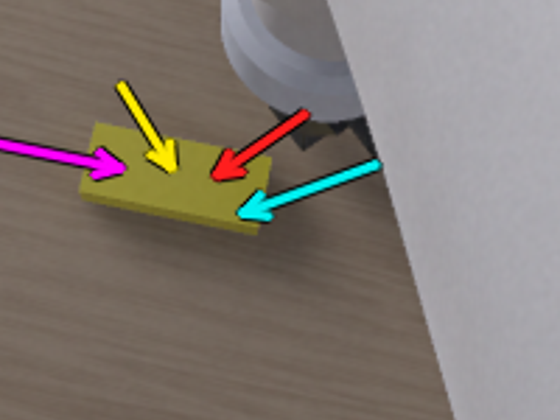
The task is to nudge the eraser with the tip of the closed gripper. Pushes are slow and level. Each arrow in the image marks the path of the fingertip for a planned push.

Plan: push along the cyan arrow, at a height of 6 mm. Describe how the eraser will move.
It slides, and turns clockwise by about 15° (seen from above).
